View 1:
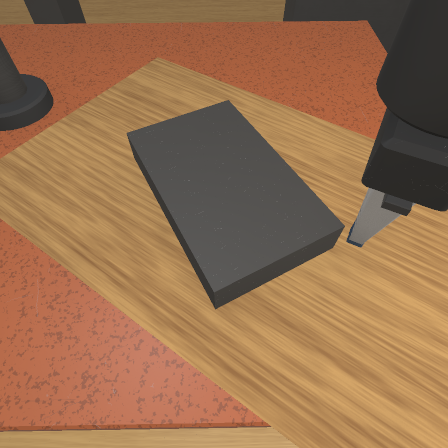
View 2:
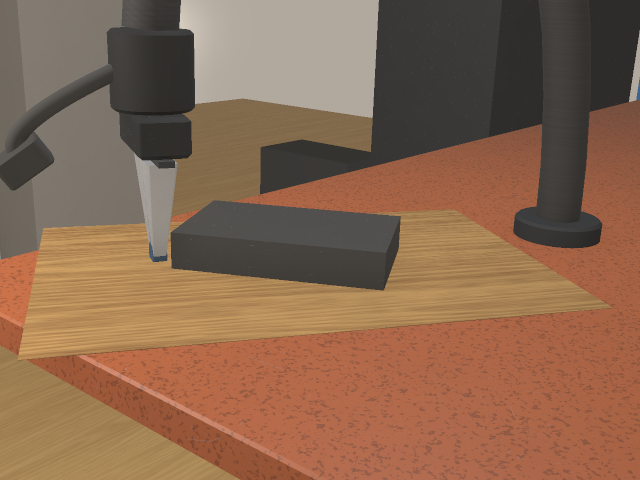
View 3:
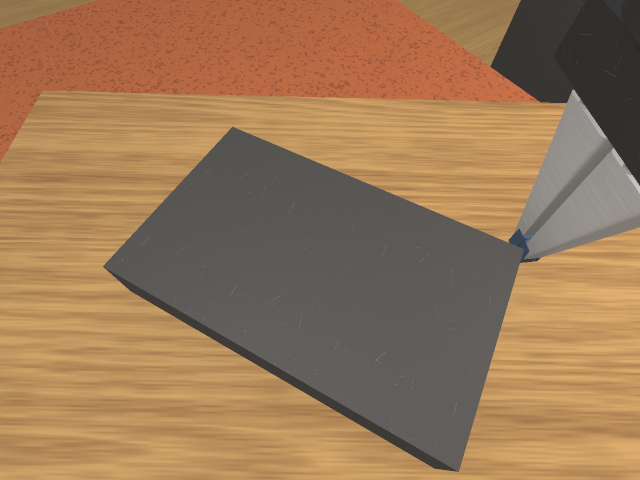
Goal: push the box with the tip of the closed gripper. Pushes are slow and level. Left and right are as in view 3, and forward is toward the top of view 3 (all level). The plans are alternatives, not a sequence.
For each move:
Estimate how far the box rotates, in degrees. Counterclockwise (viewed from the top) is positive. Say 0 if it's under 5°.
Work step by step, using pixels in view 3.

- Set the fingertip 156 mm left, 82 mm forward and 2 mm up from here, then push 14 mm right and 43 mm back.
Center of mass: (318, 271)
Path: (272, 144) to (289, 193)
The line of the push goes through the center of mass.
The fingertip meets that side 46° from head-on, so it slides along it, and the force ends up right of the center of mass.
That turns it counterclockwise.
Answer: 12

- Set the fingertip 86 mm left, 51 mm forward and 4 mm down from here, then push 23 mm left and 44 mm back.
Center of mass: (318, 271)
Path: (373, 186) to (340, 242)
Looking along the push, its line passes 1 mm left of the center of mass.
That leaves almost no lever to turn it.
Answer: 0

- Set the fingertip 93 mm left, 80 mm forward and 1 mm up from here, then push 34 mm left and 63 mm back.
Center of mass: (318, 271)
Path: (361, 149) to (313, 224)
Looking along the push, its line passes 18 mm right of the center of mass.
Pushing on the right turns it counterclockwise.
Answer: 10
